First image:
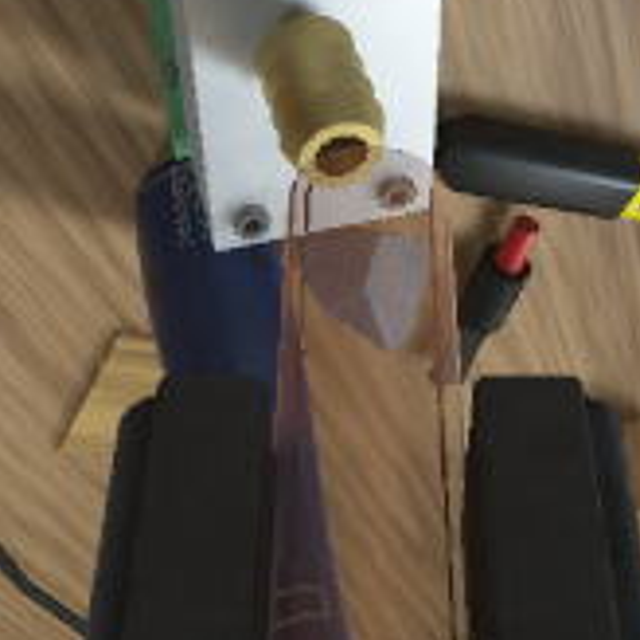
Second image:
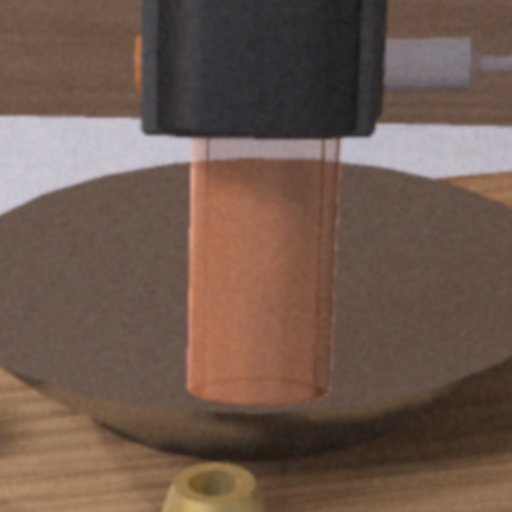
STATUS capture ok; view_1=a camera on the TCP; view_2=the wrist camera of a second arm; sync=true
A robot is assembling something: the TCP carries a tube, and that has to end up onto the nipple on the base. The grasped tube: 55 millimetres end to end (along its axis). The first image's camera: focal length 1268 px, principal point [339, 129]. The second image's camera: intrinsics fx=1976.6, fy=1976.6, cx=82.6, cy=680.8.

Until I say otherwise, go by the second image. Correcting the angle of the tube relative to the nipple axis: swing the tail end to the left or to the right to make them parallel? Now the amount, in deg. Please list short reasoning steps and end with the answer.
Leading end at [258, 391]
20 mm back along its center line: [263, 218]
If it were straight, that would be at [259, 230]
The difference has a component of 4.4 px to the right
At about 8.85 px/mm, that's 4.4 / 8.85 = 0.5 mm
Its tail end leans asin(0.5 / 20) = 1° that way, so its leading end points to the left
Answer: 1° left

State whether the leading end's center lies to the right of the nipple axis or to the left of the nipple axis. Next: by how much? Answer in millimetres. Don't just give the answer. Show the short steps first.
Leading end at [258, 391], nipple at [213, 482]
Gap along the axis ≈ 12.5 mm
Pushed straight on, it lands at [258, 483]
Its miss has a component of 44.2 px to the right
Scale that way ≈ 8.23 px/mm
Offset = 44.2 / 8.23 = 5.4 mm
Answer: 5.4 mm right

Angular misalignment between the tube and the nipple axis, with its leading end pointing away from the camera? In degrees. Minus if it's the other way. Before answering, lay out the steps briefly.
If it were straight, the tube would be seen about 63° from end-on
It's seen about 78° from end-on
Its tail end leans 78 - 63 = 15° further from the camera, so its leading end points nearer to the camera
Answer: -15
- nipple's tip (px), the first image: [341, 155]
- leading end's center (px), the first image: [368, 200]
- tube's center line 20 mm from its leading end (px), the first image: [369, 358]
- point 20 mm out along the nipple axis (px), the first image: [390, 287]
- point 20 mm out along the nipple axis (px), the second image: [212, 332]
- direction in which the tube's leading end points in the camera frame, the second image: [0.00, 0.94, 0.34]
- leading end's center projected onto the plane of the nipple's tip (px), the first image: [338, 121]
